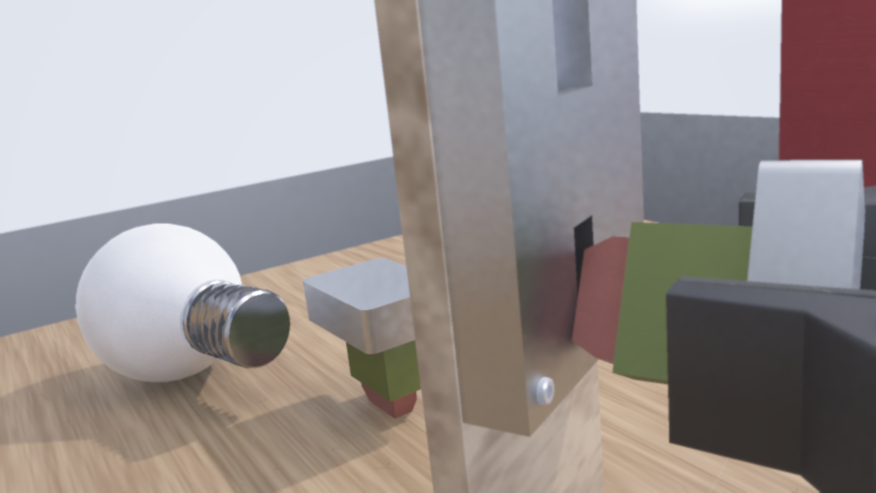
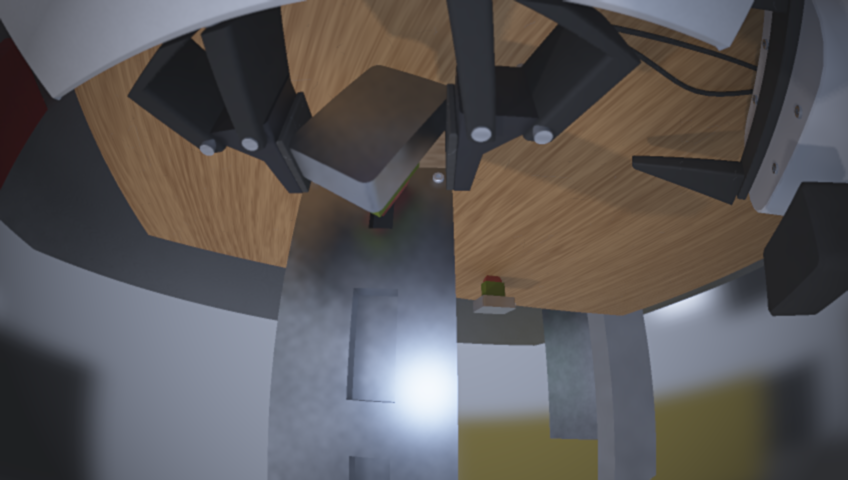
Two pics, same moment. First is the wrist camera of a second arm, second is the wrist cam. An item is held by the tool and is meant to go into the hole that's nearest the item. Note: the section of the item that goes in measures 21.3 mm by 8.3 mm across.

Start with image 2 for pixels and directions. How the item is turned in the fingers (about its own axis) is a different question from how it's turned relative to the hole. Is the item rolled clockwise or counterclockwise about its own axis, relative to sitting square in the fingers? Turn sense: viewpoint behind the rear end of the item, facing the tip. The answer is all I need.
clockwise
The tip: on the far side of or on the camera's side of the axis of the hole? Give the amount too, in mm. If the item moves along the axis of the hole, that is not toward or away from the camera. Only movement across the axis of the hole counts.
2 mm to the far side
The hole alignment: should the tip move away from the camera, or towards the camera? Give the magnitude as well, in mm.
2 mm towards
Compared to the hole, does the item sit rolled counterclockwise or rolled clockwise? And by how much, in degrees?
30.3° clockwise
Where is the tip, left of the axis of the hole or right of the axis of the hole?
right
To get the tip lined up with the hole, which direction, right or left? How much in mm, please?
3 mm left
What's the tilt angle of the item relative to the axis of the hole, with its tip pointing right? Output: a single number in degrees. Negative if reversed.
1.2
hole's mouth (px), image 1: (586, 279)
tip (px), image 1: (584, 298)
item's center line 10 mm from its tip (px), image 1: (639, 303)
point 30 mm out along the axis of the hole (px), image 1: (763, 294)
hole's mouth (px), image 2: (382, 203)
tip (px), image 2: (388, 196)
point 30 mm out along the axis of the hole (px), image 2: (372, 150)
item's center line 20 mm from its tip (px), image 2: (381, 163)
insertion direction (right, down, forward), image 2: [-0.02, 0.46, 0.89]
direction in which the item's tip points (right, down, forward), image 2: [0.00, 0.47, 0.88]
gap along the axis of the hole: 0 mm
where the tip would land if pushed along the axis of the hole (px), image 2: (388, 197)
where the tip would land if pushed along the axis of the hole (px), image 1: (582, 298)
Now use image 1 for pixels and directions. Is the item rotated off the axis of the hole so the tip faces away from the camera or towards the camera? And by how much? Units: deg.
1.2° towards
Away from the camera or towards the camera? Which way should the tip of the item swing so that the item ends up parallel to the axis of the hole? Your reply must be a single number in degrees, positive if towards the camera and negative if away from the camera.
-1.2
